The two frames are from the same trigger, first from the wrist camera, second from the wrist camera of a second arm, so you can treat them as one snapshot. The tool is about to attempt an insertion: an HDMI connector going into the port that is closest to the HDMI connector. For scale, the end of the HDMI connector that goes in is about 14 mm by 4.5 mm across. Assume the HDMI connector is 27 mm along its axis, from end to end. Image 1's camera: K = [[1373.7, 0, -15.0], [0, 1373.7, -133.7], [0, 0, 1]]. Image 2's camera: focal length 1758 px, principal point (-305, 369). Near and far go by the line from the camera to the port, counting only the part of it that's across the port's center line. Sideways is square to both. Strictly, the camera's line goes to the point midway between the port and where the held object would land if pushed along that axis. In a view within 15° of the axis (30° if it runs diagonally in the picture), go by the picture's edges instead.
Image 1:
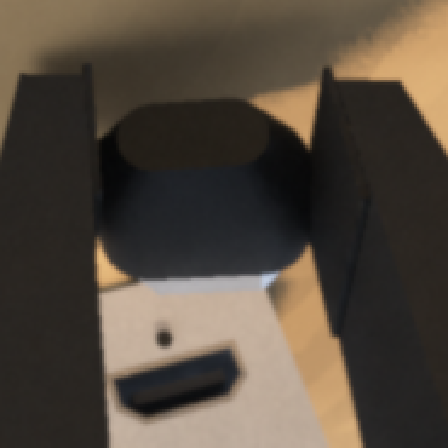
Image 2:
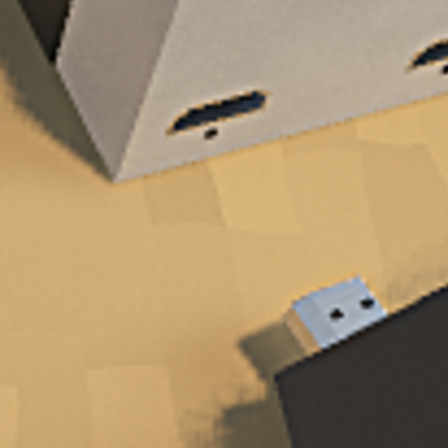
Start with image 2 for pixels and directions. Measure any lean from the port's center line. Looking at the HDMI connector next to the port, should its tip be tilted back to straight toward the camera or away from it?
Its tip should be tilted back away from the camera.
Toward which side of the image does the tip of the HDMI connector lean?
Left
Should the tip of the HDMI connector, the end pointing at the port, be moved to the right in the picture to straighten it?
Yes
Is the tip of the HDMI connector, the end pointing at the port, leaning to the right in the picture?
No
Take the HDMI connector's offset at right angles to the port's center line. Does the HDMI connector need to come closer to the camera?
Yes.
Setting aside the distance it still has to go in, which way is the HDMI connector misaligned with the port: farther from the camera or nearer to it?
Farther
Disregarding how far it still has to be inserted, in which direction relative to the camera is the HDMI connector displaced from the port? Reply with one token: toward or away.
away
